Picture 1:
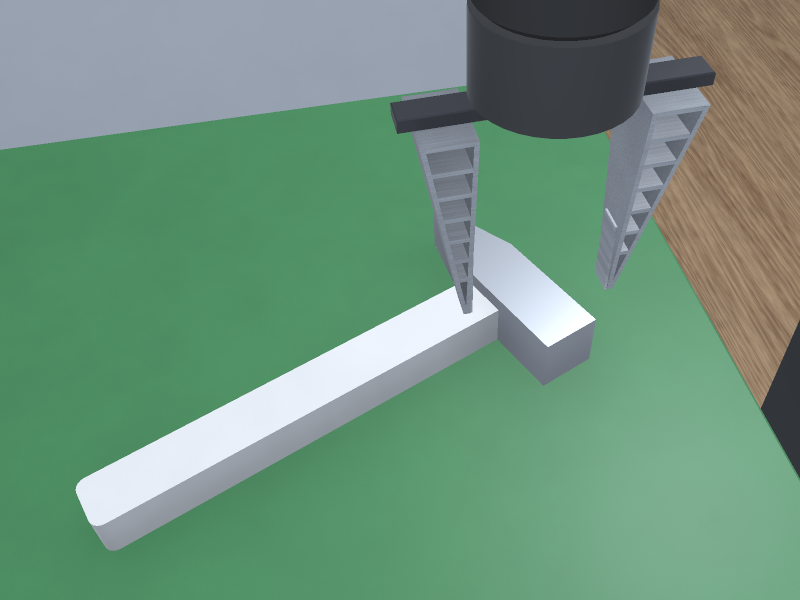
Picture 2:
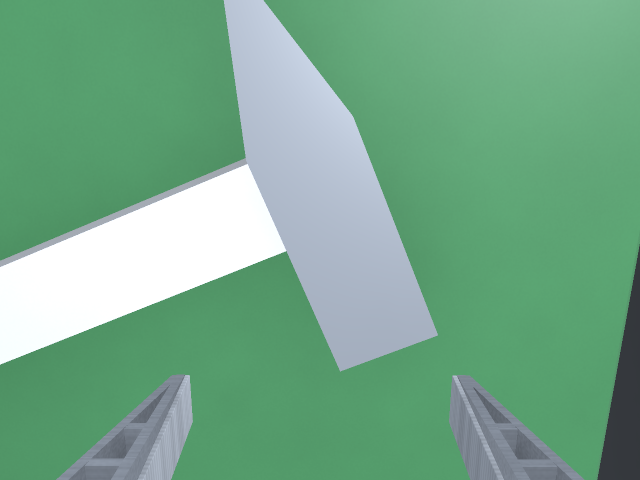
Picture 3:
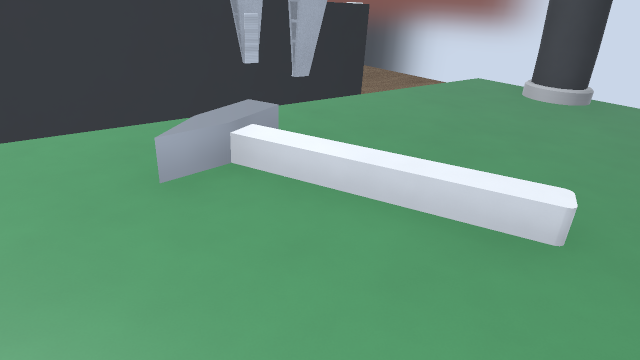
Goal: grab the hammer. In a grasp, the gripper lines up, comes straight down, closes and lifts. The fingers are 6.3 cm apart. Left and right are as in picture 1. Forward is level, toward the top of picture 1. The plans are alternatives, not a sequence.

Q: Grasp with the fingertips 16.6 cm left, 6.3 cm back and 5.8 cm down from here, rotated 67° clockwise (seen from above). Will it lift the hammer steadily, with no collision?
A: No.

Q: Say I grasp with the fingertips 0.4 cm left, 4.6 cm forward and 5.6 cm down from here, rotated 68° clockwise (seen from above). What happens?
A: A finger hits the hammer on the way in.
